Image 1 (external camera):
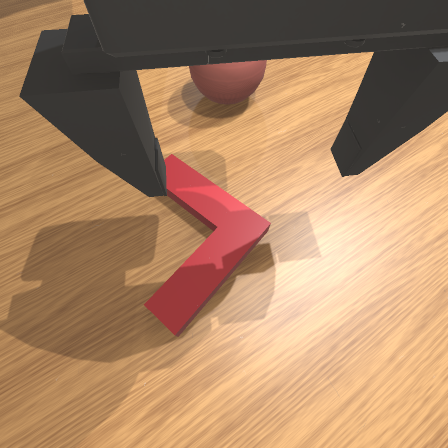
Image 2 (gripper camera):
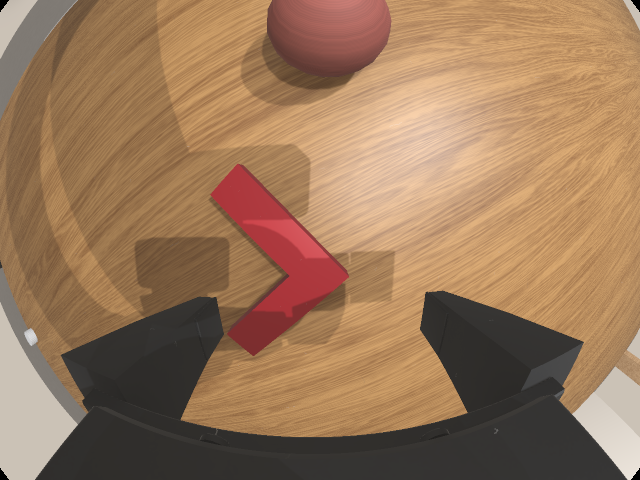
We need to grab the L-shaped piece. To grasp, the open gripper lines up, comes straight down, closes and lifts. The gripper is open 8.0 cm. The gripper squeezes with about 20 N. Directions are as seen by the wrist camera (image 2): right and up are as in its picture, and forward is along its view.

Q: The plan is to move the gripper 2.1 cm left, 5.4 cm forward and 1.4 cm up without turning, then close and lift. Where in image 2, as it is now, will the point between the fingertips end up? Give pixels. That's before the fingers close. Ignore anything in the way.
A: [285, 266]

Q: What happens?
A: It's held firmly, and lifts cleanly.
